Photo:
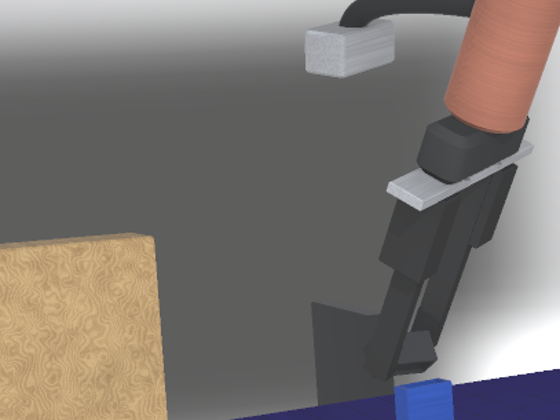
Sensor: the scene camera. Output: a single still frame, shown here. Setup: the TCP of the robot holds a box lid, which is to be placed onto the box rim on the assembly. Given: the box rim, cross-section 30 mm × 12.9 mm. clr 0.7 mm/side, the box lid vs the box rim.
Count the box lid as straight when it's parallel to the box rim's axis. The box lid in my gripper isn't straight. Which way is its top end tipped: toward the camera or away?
Away from the camera.

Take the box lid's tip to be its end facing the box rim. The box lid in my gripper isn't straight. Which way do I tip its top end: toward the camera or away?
Toward the camera.

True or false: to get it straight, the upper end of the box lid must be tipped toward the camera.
True

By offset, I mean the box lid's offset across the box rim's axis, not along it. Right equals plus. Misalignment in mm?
-10 mm

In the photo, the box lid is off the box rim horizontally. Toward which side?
The left side

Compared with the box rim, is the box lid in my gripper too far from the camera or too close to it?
It's too far from the camera.

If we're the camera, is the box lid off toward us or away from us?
away from us

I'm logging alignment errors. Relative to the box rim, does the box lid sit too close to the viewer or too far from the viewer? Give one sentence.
It sits too far from the viewer.

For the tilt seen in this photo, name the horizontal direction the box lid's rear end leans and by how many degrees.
Left, 13°
